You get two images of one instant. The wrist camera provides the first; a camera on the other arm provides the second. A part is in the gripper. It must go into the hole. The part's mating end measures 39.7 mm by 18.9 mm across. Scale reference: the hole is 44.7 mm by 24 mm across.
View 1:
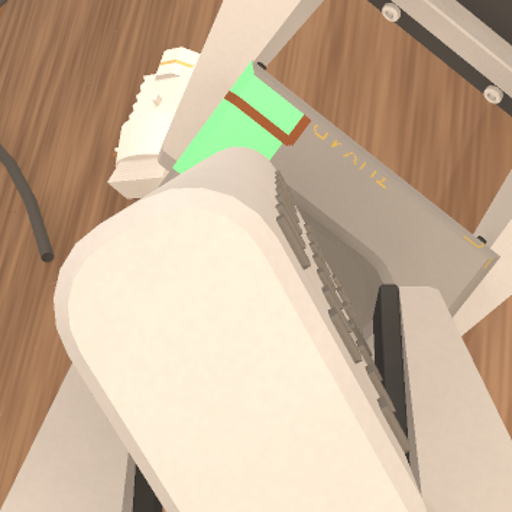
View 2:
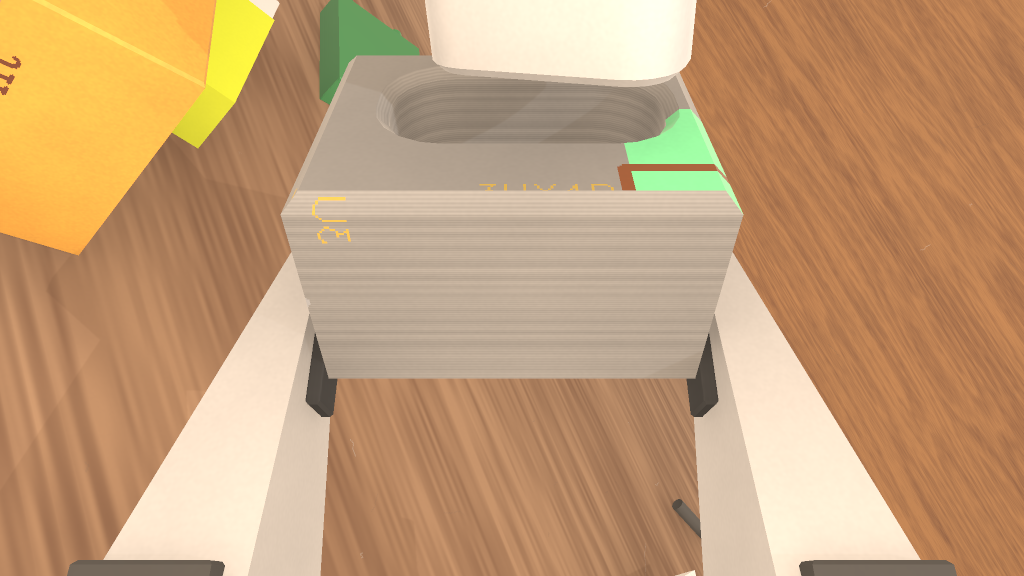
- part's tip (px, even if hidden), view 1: [262, 252]
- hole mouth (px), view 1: [278, 269]
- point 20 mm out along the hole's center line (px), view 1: [282, 272]
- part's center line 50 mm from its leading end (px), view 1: [258, 304]
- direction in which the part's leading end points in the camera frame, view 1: [0.02, -0.26, 0.97]
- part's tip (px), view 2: [557, 64]
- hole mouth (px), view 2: [527, 100]
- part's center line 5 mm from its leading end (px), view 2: [556, 30]
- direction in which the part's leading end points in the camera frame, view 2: [0.06, 0.81, 0.58]
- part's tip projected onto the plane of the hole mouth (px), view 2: [555, 102]
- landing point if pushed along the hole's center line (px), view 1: [262, 252]

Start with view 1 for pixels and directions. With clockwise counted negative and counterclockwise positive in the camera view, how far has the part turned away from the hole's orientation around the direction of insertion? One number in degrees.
-23°

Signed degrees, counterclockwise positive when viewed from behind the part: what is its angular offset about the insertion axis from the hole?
-23

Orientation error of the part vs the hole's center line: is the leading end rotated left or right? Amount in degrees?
right, 1°

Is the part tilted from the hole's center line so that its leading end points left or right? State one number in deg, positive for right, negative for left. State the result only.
1

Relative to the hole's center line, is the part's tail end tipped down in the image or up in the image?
down

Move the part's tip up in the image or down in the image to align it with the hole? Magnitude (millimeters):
down, 3.3 mm

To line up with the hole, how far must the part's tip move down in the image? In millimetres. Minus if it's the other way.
3.3

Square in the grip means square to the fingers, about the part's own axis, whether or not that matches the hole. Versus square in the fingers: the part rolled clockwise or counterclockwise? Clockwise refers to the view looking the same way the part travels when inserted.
counterclockwise

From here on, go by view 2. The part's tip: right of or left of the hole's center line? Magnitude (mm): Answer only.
right, 4.6 mm
